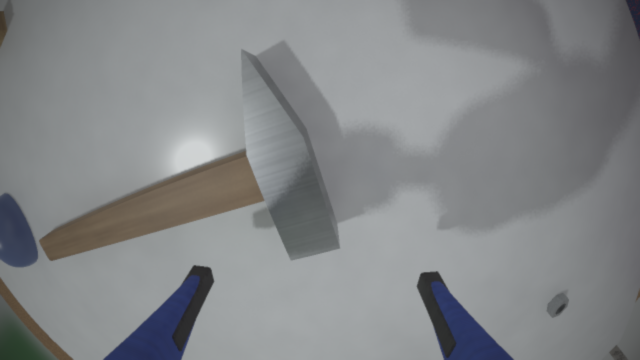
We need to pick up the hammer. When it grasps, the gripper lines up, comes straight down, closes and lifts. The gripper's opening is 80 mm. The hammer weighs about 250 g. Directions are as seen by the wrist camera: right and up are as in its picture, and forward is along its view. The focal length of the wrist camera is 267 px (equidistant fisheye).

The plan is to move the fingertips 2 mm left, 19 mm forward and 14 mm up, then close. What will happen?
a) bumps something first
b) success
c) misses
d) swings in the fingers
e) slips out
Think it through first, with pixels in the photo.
Open fingertips: [222, 230] and [400, 235]
Their height above the table: 9 mm
Way in: clear.
The fingers overlap it by 11 mm from their tips.
Width at the pads: 22 mm
Once gripped, the pads press on it about 10° from head-on.
Weight: about 250 g
Center of mass: [255, 181], 34 mm horizontally from the middle of where it's gripped
The pads can hold that.
Answer: b

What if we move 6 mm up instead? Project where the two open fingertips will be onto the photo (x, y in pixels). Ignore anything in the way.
[211, 259] and [419, 264]

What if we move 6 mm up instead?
[212, 260] and [419, 265]

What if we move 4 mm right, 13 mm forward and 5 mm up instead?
[232, 255] and [417, 259]

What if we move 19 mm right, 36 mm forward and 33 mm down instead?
[278, 309] and [422, 307]
